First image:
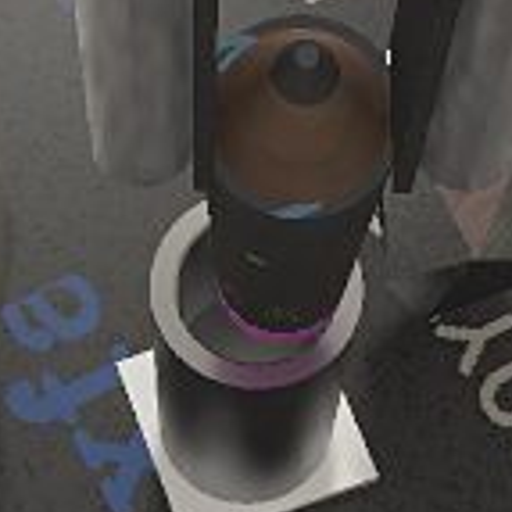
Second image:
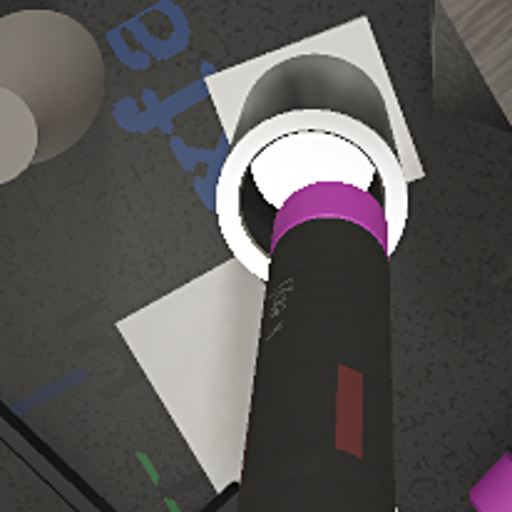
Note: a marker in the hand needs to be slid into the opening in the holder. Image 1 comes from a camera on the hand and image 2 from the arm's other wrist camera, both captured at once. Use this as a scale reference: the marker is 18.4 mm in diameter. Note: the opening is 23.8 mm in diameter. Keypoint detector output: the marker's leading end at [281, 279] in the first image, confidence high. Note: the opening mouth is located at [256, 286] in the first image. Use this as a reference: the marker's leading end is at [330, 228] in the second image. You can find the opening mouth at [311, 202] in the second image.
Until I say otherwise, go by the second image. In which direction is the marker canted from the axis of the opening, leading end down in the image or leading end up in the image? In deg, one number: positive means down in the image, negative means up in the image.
-13

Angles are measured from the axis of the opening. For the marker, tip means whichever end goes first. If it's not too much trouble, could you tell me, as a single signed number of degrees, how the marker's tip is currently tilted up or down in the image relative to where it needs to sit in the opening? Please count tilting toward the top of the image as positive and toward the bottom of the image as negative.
+13°

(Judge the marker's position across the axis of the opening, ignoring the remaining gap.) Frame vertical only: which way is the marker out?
Toward the bottom

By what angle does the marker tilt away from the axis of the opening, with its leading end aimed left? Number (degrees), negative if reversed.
-1
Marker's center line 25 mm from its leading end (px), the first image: [283, 256]
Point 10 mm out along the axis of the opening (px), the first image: [258, 263]
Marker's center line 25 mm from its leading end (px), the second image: [326, 306]
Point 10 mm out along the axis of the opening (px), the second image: [310, 216]
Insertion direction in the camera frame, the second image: [0.16, -0.22, 0.96]
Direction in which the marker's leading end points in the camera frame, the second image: [0.18, -0.43, 0.89]
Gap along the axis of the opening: 9.0 mm
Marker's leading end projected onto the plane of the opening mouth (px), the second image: [330, 215]
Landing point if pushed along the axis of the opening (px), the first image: [278, 300]
